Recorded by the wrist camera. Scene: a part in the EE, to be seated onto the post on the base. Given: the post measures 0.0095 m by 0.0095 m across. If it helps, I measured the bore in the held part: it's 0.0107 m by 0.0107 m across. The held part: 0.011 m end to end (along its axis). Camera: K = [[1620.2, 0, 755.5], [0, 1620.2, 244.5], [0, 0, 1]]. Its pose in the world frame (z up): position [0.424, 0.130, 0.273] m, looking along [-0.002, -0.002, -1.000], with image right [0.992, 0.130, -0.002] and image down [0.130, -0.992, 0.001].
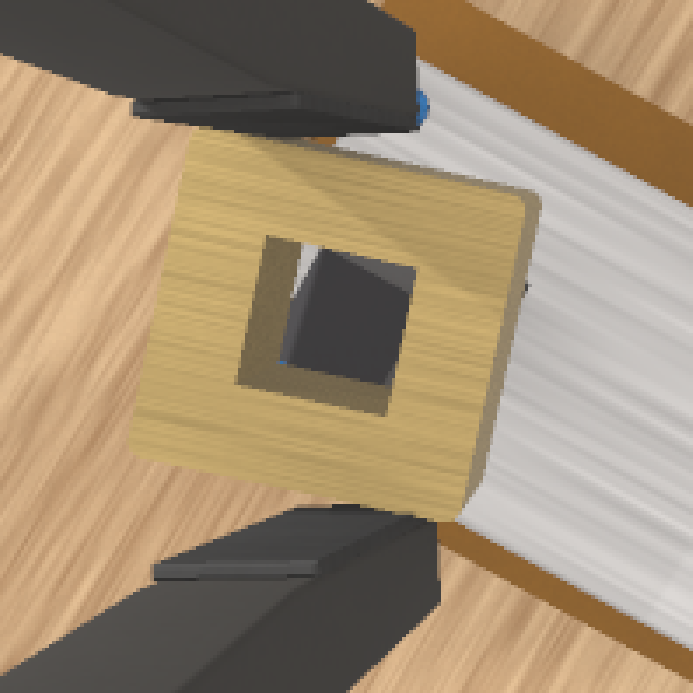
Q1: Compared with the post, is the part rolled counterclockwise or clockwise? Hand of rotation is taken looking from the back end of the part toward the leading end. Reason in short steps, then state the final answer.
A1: Across its leading end, its midline runs from [330, 459] to [393, 159]
Matched to the post, that would run from [289, 444] to [434, 174]
So it's rolled about 16° counterclockwise
So: Counterclockwise
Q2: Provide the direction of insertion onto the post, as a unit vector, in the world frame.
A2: [0.00, 0.00, -1.00]
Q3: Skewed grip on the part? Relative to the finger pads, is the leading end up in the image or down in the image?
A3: Up
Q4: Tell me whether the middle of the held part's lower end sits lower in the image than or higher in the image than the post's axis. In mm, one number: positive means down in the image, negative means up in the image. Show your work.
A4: Leading end at [361, 310], post at [345, 327]
Gap along the axis ≈ 3.9 mm
Pushed straight on, it lands at [373, 307]
Its miss has a component of 19.2 px up in the image
Scale that way ≈ 12.69 px/mm
Offset = 19.2 / 12.69 = 1.5 mm
So: -1.5
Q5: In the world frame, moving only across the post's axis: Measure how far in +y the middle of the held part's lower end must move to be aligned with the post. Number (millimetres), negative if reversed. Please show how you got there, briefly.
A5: Move right ≈ -2.2 mm, along [0.99, 0.13, 0.00]
Move down in the image ≈ 1.5 mm, along [0.13, -0.99, 0.00]
y: -2.2 × 0.13 + 1.5 × -0.99 = -1.8 mm
So: -1.8
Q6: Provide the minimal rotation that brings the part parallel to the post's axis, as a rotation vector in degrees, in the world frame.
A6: [-3, -2, 0]
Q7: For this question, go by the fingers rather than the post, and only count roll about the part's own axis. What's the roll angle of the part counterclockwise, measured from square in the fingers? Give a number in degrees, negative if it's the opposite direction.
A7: -15
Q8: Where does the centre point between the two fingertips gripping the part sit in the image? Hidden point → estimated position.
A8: [359, 319]
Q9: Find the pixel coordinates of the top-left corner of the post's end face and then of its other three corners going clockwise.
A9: [321, 245], [427, 303], [370, 408], [264, 351]
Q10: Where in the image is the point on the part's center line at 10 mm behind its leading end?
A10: [330, 324]
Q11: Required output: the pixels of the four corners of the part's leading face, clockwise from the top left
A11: [240, 125], [545, 192], [480, 491], [178, 426]
